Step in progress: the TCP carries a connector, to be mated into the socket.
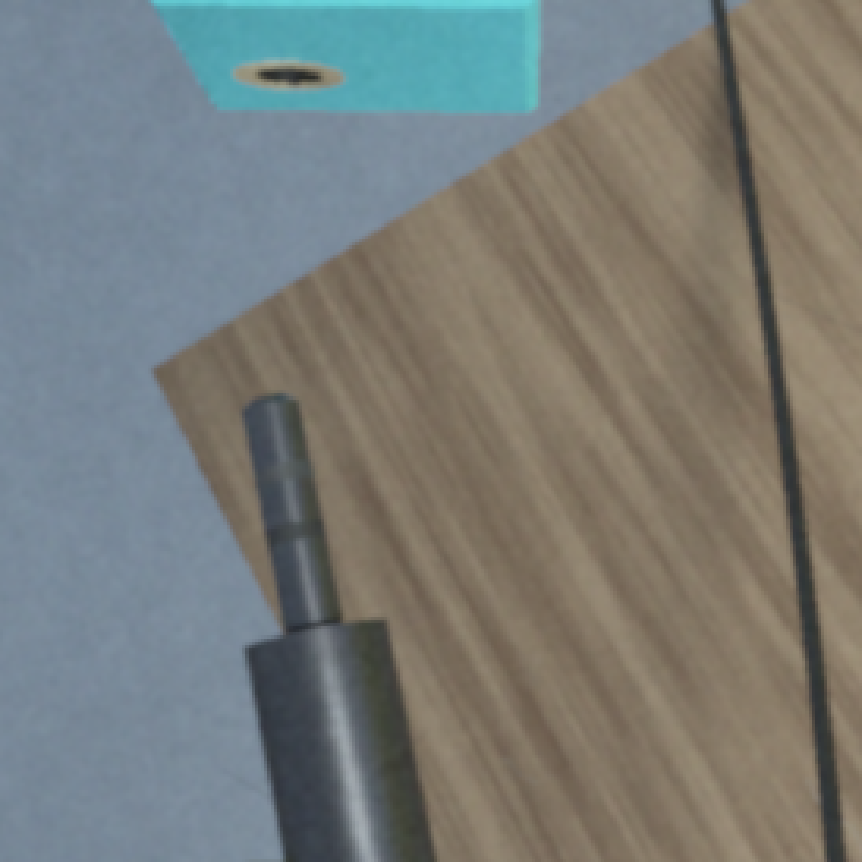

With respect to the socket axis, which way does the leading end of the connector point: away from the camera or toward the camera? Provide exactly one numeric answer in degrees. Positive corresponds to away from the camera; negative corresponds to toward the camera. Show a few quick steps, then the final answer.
If it were straight, the connector would be seen about 84° from end-on
It's seen about 79° from end-on
Its rear end leans 84 - 79 = 5° toward the camera, so its leading end points away from the camera
Answer: +5

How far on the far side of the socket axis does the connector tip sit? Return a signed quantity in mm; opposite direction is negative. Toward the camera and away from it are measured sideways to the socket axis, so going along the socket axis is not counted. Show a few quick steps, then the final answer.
Leading end at (268, 398), socket at (288, 75)
Gap along the axis ≈ 20.5 mm
Pushed straight in, it lands at (282, 64)
Its miss has a component of 11.2 px toward the camera
Scale that way ≈ 4.08 px/mm
Offset = 11.2 / 4.08 = 2.7 mm
Answer: -2.7

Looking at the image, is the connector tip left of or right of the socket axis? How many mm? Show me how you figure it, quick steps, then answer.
Leading end at (268, 398), socket at (288, 75)
Gap along the axis ≈ 20.5 mm
Pushed straight in, it lands at (282, 64)
Its miss has a component of 6.5 px left
Scale that way ≈ 16.24 px/mm
Offset = 6.5 / 16.24 = 0.4 mm
Answer: Left, 0.4 mm

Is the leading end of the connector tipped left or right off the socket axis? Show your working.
Leading end at (268, 398)
20 mm back along its center line: (336, 739)
If it were straight, that would be at (253, 745)
The difference has a component of 81.8 px right
At about 17.48 px/mm, that's 81.8 / 17.48 = 4.7 mm
Its rear end leans asin(4.7 / 20) = 14° that way, so its leading end points left
Answer: Left

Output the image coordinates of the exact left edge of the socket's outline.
(254, 74)

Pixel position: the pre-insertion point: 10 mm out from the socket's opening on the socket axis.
(282, 233)

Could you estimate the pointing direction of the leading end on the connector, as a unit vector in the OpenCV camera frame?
[-0.19, -0.95, 0.26]

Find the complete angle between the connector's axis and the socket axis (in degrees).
14°
